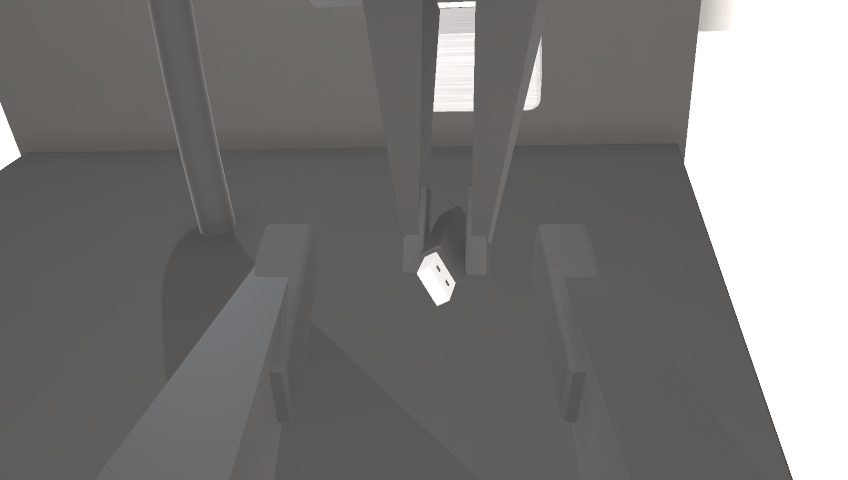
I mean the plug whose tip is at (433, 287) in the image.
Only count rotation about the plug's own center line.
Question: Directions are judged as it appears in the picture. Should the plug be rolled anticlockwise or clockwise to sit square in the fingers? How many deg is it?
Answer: clockwise, 28°
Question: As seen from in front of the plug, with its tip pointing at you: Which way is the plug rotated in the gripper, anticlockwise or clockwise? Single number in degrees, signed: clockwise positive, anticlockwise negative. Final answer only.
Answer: -28
